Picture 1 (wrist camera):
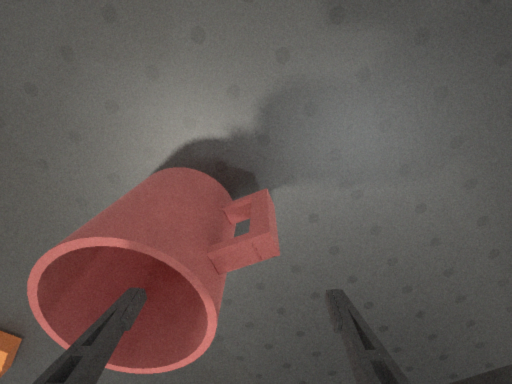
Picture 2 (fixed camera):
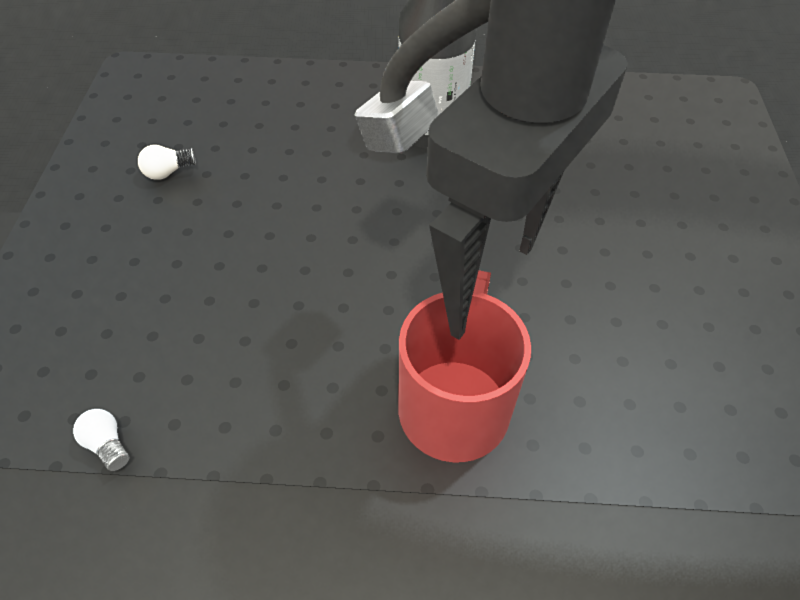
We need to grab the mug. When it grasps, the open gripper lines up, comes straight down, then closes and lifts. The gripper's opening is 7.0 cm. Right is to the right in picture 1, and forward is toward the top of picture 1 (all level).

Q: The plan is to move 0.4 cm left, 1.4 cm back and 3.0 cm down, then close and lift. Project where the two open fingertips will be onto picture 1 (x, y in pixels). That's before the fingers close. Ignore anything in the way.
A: (168, 268) and (299, 269)

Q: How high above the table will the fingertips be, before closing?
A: 4.6 cm

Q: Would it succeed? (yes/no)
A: yes
